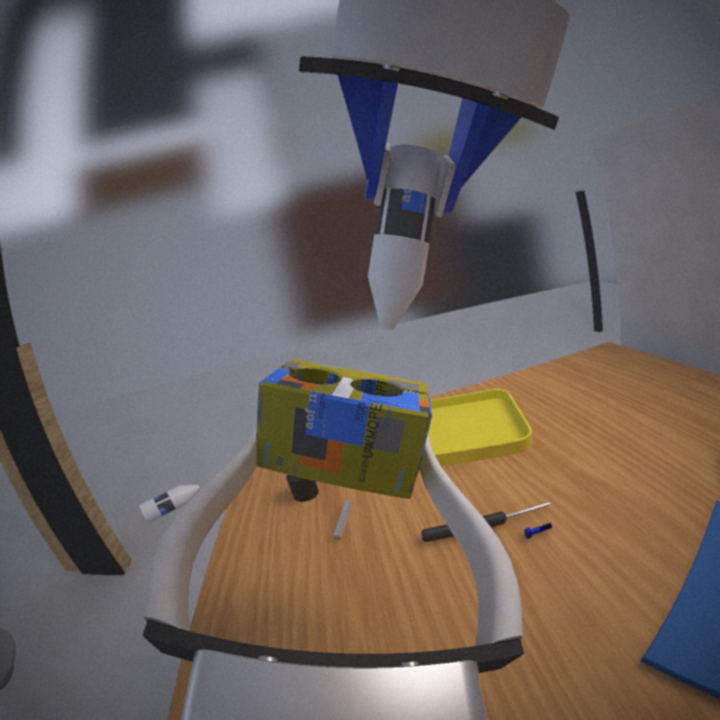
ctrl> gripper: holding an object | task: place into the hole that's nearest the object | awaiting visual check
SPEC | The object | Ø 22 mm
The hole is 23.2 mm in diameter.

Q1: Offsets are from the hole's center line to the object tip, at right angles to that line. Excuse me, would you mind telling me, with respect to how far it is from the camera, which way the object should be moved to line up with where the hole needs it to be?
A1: Farther from the camera

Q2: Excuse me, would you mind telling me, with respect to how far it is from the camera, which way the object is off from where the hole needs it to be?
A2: Too near the camera

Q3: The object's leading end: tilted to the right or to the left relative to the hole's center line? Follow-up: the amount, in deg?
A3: 0.0°

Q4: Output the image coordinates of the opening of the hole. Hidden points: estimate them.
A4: [376, 386]

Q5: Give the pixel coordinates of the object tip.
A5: [387, 328]

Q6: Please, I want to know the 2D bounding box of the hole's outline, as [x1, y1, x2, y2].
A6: [350, 377, 402, 396]

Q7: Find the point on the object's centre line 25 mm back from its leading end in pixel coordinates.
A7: [397, 268]

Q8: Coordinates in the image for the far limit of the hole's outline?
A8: [378, 378]

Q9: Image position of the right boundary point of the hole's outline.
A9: [403, 390]

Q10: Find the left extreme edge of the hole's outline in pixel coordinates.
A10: [350, 381]

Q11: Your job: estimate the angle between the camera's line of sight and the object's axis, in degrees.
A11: 81.2°

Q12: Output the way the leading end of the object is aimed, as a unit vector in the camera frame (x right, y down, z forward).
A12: [-0.15, 0.96, 0.25]

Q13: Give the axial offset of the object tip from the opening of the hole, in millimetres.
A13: 25.8 mm

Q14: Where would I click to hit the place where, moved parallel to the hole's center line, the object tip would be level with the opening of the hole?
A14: [377, 388]

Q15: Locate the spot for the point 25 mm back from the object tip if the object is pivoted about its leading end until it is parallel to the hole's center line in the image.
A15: [397, 268]
